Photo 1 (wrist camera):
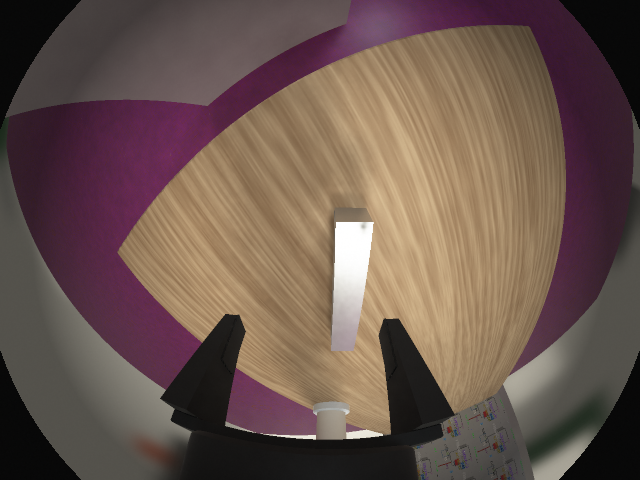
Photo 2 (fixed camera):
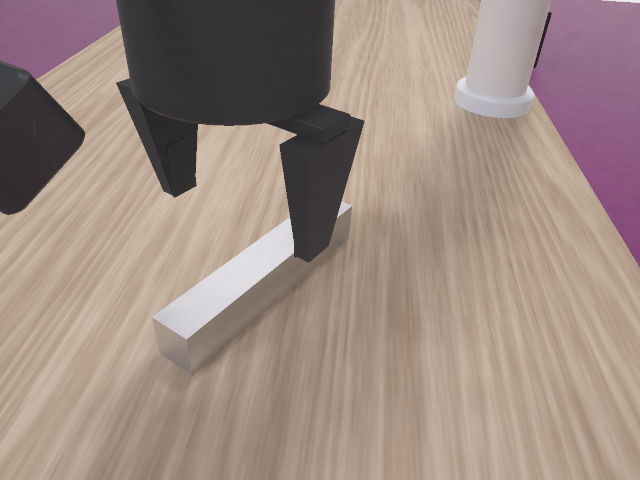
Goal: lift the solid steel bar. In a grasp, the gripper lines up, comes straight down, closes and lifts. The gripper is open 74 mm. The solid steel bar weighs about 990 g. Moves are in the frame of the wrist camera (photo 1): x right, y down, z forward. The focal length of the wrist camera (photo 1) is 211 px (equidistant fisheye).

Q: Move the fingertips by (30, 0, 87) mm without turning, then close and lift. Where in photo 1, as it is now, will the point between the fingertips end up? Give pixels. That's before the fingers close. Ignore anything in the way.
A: (347, 289)

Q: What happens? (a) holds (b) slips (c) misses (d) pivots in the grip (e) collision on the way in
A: a
